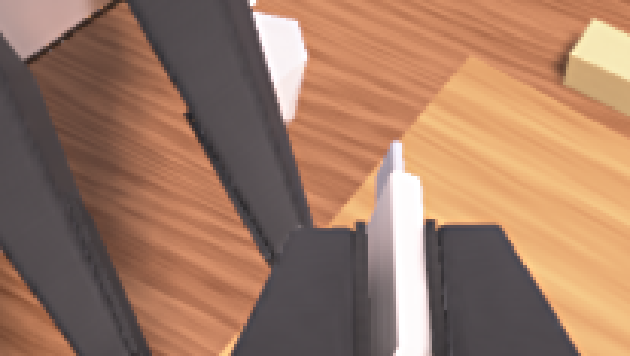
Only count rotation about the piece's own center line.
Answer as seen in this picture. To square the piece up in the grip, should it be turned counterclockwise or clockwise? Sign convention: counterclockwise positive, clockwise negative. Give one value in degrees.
+23
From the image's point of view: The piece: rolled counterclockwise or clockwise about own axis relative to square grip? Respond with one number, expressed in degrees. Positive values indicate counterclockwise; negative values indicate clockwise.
-23
